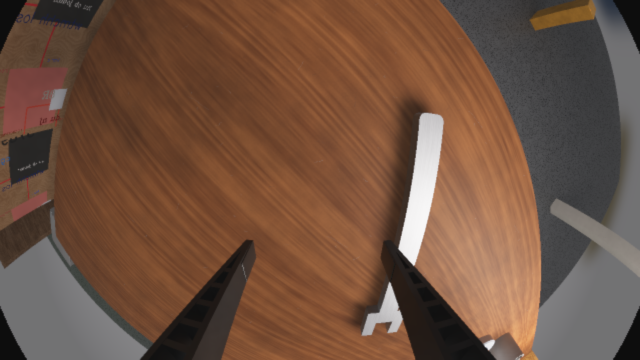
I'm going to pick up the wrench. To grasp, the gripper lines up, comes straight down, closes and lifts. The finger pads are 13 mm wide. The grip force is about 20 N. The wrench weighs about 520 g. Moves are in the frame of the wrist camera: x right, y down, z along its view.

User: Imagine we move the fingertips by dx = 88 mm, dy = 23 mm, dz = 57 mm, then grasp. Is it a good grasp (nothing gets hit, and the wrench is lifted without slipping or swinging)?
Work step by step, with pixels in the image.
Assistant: Open fingertips: [377, 253] and [448, 246]
Their height above the table: 5 mm
Way in: clear.
The fingers overlap it by 7 mm from their tips.
Width at the pads: 21 mm
Once gripped, the pads press on it about 5° from head-on.
Weight: about 520 g
Center of mass: [401, 265], 15 mm horizontally from the middle of where it's gripped
The pads can hold that.
Answer: Yes
